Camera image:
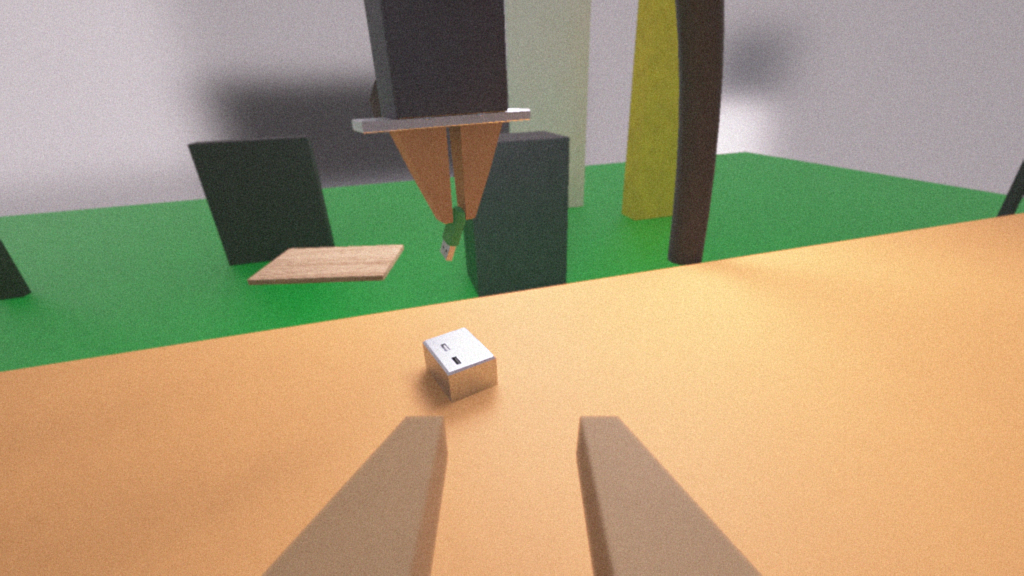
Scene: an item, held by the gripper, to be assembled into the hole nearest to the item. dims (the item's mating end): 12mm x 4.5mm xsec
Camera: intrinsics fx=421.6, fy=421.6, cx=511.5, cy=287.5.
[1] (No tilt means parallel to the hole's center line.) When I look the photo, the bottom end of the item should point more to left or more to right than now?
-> right
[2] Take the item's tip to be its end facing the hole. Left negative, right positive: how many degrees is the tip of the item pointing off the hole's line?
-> -19°
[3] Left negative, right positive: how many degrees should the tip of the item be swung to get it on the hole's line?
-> 19°
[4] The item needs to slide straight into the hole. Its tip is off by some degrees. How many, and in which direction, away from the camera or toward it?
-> 10 degrees, away from the camera.
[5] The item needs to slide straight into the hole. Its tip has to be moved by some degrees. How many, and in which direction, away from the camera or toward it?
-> 10 degrees, toward the camera.
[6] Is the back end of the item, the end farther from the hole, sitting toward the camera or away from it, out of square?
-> Toward the camera
